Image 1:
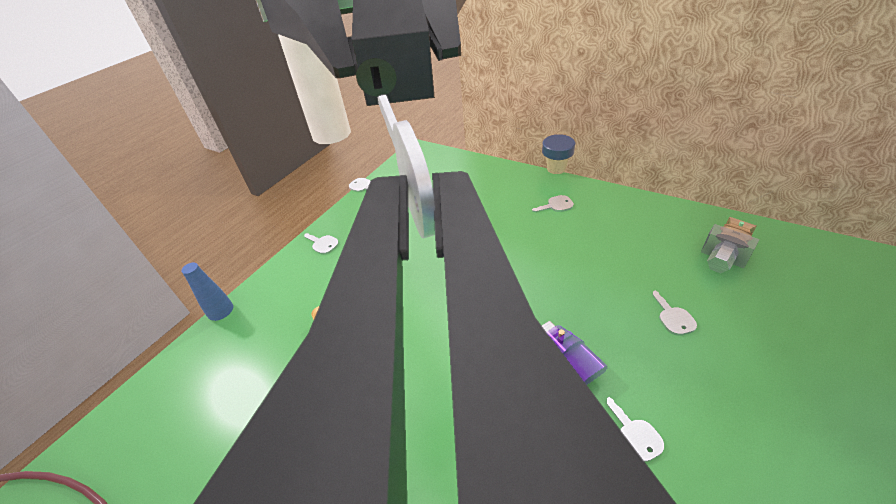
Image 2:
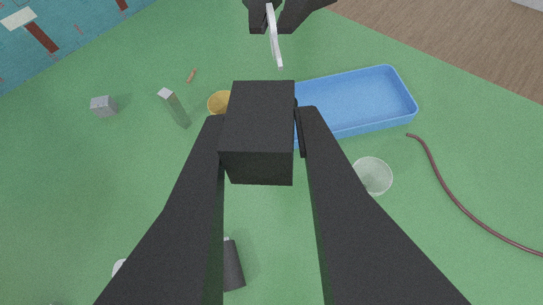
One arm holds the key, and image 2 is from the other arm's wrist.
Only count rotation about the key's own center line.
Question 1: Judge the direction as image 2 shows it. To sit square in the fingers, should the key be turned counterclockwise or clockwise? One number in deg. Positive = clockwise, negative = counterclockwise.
+2
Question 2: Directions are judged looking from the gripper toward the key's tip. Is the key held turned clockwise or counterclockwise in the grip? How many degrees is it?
2 degrees clockwise
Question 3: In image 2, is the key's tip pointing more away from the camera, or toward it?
toward
